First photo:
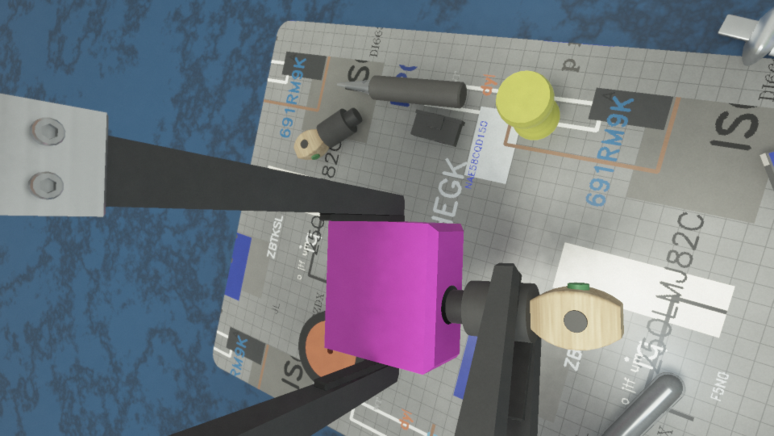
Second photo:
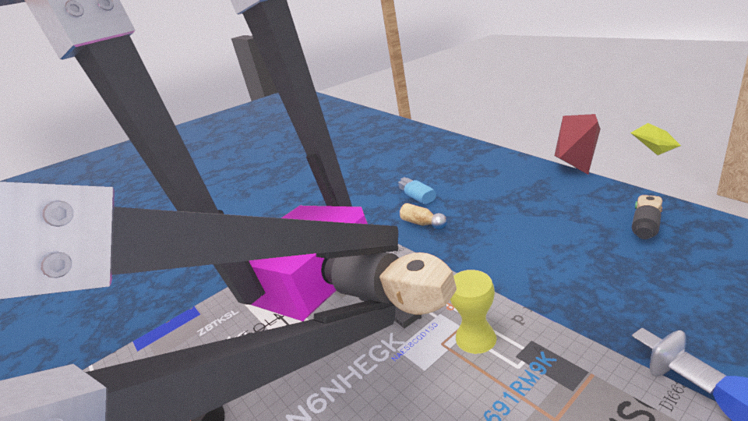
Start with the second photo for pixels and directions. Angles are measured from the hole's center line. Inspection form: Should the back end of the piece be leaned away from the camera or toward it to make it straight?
The back end should be leaned 5° toward the camera.

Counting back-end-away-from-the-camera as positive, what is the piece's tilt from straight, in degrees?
5 degrees

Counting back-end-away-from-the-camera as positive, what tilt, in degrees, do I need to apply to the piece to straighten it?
-5 degrees
